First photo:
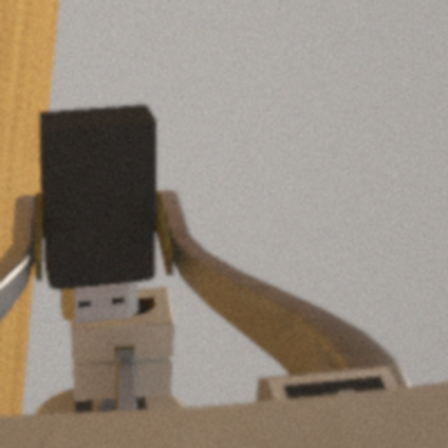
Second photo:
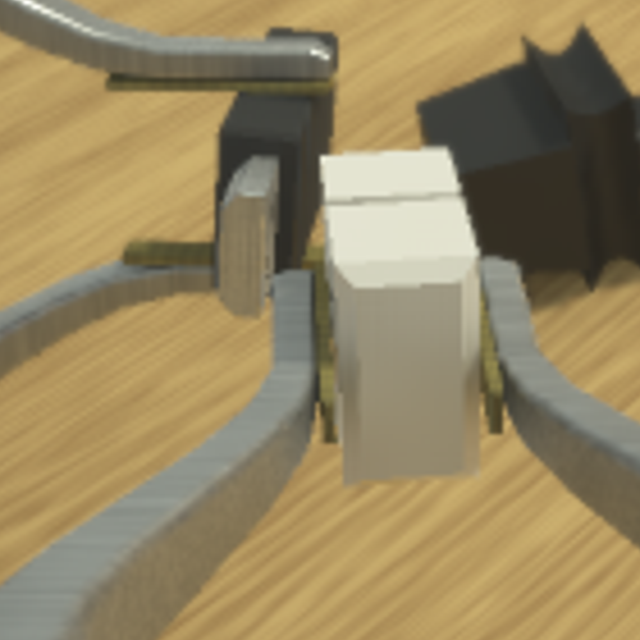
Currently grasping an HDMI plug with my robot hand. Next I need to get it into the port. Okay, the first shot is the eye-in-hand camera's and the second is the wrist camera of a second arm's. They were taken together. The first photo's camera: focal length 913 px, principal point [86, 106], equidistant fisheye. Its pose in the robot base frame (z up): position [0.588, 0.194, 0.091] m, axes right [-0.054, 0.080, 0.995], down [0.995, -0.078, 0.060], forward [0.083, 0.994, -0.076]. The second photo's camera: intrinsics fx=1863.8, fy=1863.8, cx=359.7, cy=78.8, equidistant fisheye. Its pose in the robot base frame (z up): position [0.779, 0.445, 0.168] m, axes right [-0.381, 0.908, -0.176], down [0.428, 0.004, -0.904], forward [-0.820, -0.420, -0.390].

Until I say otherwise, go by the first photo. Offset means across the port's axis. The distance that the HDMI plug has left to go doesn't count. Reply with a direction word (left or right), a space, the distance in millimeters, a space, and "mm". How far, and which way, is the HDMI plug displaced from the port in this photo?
left 4.1 mm

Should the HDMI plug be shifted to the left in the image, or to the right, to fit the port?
It should be shifted to the right.

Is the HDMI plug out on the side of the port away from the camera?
No

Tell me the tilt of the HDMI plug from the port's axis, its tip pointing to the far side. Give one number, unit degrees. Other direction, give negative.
-11

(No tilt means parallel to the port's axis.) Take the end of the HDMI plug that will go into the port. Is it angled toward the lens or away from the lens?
Toward the lens

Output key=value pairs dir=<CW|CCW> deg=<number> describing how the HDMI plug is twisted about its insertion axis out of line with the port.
dir=CCW deg=6

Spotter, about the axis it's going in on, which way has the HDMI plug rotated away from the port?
Counterclockwise
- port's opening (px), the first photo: [120, 307]
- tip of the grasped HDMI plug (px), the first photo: [100, 315]
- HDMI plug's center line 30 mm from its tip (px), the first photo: [97, 169]
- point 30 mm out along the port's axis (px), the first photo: [120, 191]
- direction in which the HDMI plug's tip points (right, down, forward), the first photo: [0.02, 0.93, 0.36]
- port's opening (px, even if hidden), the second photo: [387, 255]
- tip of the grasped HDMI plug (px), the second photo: [239, 256]
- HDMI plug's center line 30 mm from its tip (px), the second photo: [286, 136]
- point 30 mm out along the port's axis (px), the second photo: [364, 133]
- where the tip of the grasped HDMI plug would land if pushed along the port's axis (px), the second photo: [240, 311]
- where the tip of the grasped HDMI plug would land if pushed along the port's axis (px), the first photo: [101, 357]

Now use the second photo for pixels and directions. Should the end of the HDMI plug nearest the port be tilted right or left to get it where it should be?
right

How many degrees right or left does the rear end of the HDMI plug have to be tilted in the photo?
11° left.
